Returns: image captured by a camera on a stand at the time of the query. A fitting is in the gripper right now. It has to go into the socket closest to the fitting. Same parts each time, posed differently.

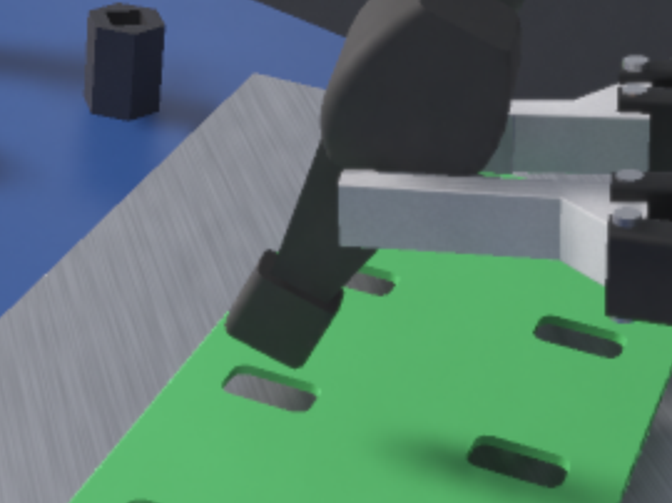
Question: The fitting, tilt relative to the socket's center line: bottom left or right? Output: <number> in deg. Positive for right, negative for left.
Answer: -21
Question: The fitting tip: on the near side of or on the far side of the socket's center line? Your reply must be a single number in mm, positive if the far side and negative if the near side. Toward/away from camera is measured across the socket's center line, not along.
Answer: -7.6
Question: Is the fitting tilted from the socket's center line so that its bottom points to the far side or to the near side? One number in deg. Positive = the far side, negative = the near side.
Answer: 6
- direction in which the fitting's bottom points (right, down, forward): [-0.40, 0.73, 0.56]
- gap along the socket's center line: 16.3 mm

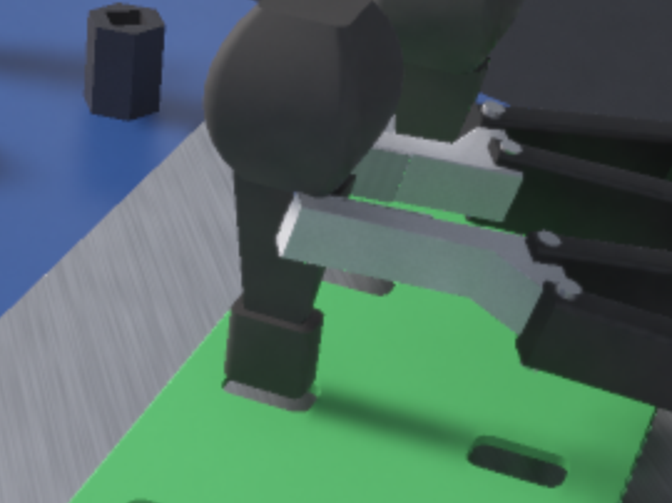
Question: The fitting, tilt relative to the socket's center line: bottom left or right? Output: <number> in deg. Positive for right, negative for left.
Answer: -1
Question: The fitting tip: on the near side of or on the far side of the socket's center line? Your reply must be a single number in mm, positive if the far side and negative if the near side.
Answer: 0.1
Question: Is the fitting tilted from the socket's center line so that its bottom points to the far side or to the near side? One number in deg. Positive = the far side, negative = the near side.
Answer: 0
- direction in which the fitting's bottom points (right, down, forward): [-0.07, 0.87, 0.48]
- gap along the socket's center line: 2.3 mm

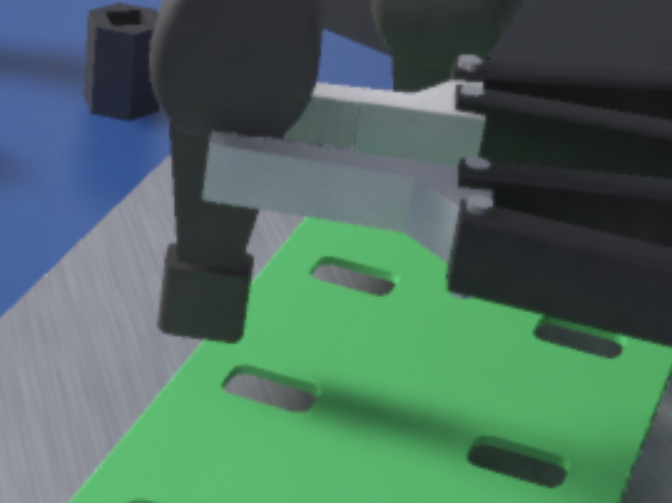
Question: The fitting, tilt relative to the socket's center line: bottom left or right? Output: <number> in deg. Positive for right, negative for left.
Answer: -2
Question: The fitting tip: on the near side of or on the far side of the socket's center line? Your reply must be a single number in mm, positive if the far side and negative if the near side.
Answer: 5.2
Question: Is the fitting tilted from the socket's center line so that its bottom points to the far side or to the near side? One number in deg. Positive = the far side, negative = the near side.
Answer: 1
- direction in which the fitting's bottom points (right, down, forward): [-0.10, 0.87, 0.49]
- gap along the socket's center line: 9.8 mm
